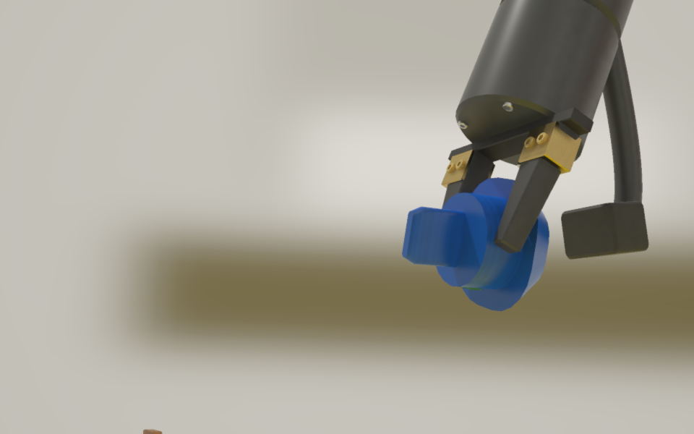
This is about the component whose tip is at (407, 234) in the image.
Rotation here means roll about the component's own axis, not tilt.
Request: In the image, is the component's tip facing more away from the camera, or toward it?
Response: Toward
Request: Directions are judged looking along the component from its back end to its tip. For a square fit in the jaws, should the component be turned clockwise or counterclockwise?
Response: Clockwise
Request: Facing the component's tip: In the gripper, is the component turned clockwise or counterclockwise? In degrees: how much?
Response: Clockwise, 15°
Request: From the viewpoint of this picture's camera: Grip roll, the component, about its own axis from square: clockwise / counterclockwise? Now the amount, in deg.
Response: Clockwise, 15°
